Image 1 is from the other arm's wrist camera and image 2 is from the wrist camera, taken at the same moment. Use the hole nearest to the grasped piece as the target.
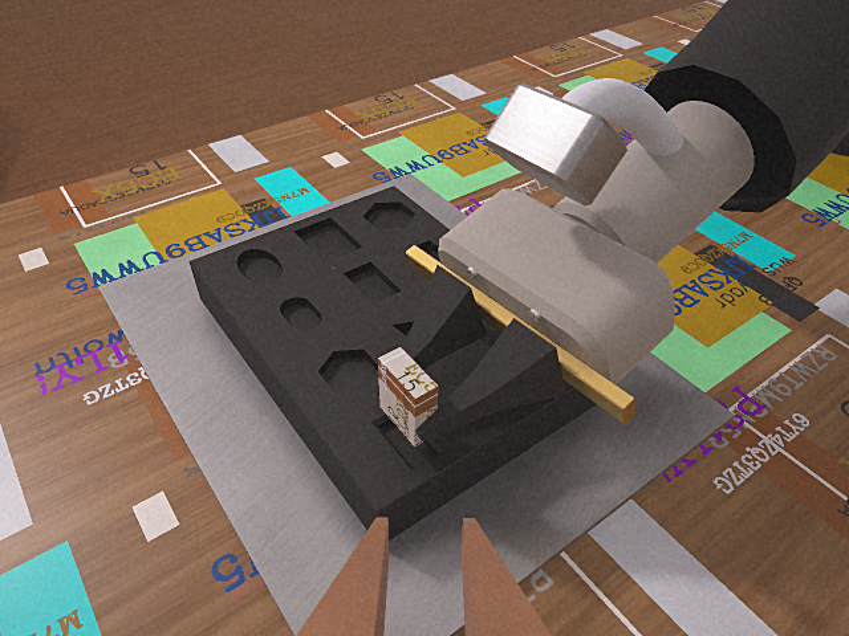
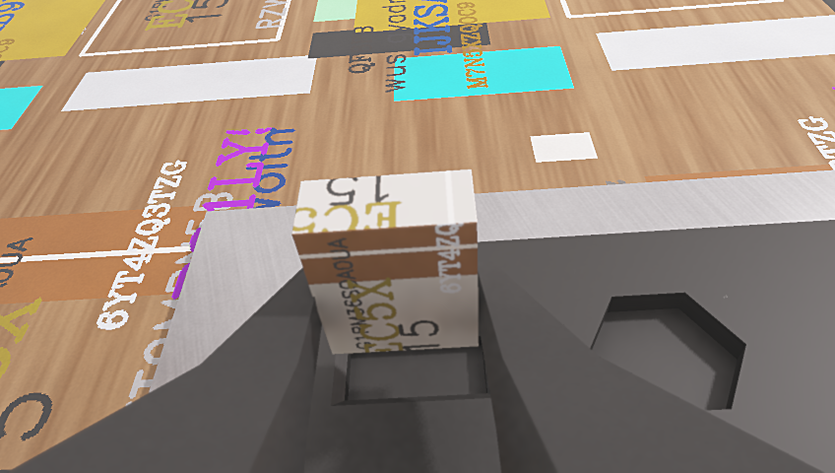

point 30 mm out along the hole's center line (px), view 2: (396, 247)
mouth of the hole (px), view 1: (407, 436)
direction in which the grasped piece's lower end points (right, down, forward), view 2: [0.08, 0.68, 0.73]
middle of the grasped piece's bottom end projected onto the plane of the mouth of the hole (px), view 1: (407, 438)
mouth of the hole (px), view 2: (414, 361)
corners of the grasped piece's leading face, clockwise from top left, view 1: (380, 407), (401, 395), (436, 434), (414, 447)
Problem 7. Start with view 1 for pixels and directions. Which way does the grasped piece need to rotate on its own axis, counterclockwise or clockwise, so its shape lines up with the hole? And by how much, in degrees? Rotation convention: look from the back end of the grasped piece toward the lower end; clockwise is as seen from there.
0 degrees
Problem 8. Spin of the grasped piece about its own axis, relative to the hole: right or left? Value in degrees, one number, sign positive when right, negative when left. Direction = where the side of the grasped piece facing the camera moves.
0
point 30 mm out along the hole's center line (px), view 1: (407, 386)
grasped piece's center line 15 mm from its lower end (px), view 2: (395, 264)
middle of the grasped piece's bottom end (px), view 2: (405, 324)
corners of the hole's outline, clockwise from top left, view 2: (347, 337), (481, 330), (487, 388), (342, 395)
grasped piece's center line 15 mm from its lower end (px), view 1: (407, 395)
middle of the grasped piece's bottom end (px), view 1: (407, 420)
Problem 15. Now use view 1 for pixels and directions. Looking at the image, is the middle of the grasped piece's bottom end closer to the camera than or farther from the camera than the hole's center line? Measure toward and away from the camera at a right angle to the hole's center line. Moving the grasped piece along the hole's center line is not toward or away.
closer
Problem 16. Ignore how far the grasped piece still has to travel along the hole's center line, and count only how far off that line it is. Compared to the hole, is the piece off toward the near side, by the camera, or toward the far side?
Toward the near side, 0.7 mm.
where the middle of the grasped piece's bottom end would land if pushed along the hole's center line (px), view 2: (410, 360)
